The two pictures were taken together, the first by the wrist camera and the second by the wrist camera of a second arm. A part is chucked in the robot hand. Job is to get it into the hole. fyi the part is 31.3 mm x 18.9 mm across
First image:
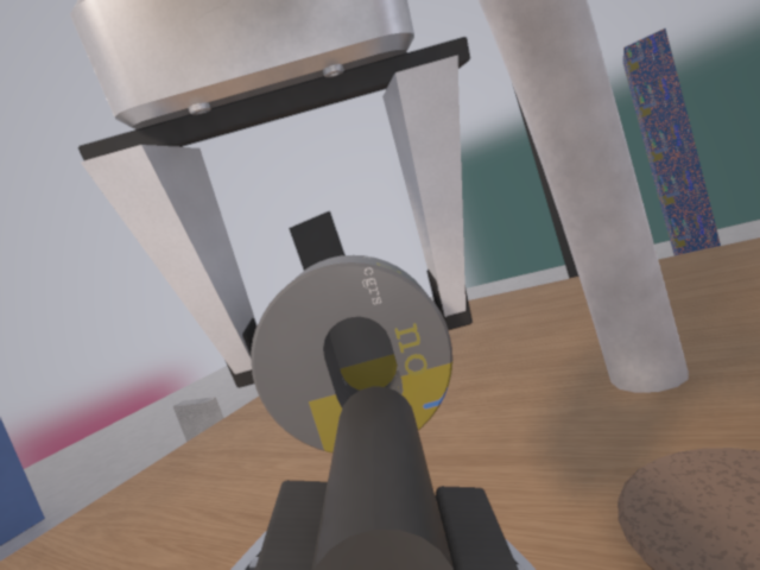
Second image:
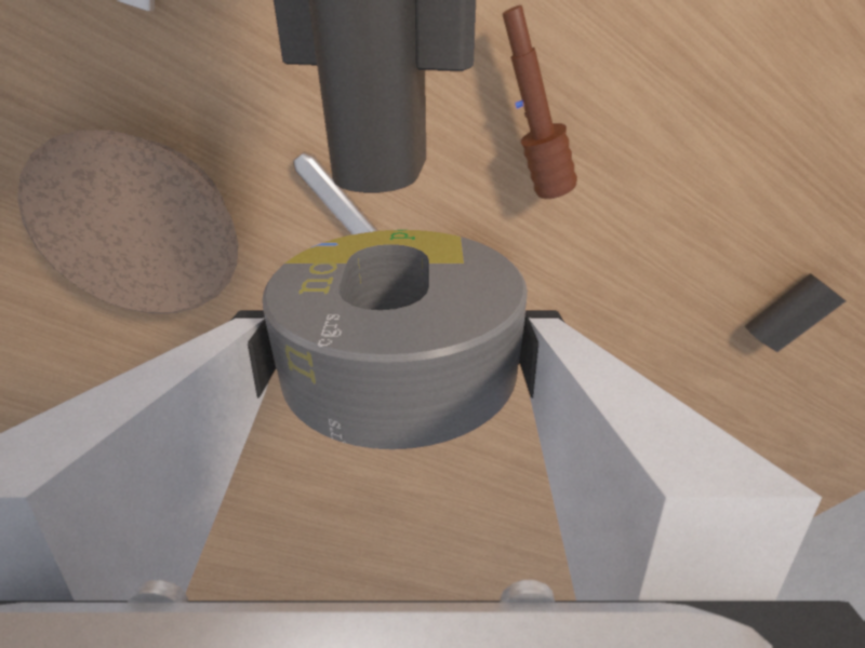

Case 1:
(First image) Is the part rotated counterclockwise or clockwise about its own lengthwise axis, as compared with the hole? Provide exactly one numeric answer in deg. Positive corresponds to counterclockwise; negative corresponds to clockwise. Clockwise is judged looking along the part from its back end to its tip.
-8
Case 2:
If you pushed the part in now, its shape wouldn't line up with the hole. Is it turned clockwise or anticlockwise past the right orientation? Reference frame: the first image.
It's turned clockwise past it.
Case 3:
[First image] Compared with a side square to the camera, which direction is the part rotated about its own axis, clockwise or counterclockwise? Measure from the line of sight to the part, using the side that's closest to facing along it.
Counterclockwise
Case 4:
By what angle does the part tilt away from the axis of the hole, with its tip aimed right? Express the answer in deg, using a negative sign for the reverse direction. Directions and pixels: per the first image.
1
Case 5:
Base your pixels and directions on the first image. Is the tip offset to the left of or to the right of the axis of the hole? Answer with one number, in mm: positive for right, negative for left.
4.0
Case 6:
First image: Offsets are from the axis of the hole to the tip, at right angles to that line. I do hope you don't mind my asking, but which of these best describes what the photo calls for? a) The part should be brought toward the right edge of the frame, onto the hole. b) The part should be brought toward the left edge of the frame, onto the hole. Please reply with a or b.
b
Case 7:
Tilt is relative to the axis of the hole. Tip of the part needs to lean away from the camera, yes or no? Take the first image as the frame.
No
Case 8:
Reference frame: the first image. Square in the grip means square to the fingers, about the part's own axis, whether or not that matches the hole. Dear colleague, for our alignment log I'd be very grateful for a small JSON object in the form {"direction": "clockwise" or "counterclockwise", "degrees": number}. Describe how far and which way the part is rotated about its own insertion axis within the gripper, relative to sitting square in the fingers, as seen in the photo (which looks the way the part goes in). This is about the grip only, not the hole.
{"direction": "counterclockwise", "degrees": 11}
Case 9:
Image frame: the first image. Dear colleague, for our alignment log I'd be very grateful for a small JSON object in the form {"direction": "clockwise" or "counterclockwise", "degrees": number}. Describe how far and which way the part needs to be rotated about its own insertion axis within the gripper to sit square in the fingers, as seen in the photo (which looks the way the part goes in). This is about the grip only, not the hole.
{"direction": "clockwise", "degrees": 11}
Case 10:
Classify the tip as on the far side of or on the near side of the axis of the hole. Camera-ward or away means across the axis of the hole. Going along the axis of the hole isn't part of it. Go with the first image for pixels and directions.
Far side
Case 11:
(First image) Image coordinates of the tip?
(380, 447)
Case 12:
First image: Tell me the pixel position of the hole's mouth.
(363, 369)
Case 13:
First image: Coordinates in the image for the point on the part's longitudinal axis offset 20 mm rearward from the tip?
(382, 497)
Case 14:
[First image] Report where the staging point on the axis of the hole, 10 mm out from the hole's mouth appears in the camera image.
(363, 383)
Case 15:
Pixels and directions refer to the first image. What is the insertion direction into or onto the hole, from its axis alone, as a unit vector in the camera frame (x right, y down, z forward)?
[-0.03, -0.17, 0.99]
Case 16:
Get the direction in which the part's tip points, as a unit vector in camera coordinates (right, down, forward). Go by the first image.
[-0.02, -0.10, 0.99]
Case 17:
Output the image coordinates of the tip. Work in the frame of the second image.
(382, 166)
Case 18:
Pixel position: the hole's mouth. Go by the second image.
(386, 273)
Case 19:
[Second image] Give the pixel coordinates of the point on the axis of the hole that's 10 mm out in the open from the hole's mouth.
(383, 233)
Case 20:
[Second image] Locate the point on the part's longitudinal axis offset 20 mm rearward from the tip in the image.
(375, 70)
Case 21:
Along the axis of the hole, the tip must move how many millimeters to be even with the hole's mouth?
21.0 mm
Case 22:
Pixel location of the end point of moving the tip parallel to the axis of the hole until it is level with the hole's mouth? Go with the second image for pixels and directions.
(386, 249)
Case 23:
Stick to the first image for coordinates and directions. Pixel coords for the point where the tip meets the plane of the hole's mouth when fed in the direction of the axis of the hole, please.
(378, 408)
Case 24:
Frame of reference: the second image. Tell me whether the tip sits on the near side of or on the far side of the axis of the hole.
Far side
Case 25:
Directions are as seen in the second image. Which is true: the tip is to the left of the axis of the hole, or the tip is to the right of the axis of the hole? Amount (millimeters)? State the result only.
0.4 mm right
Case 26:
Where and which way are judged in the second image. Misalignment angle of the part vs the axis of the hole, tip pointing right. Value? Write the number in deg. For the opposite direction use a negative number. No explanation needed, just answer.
1
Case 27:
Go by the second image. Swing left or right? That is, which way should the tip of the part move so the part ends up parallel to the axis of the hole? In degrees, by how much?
1 deg left
